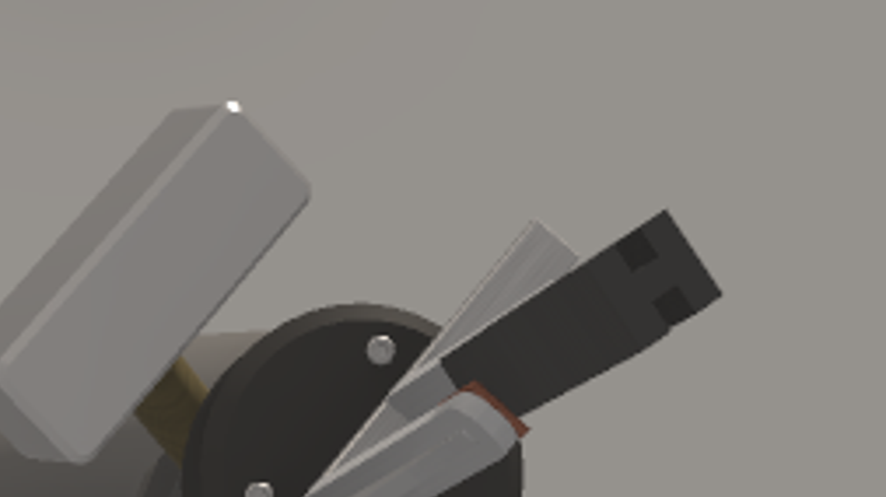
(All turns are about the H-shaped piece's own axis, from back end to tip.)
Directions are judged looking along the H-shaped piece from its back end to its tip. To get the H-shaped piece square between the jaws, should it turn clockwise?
yes
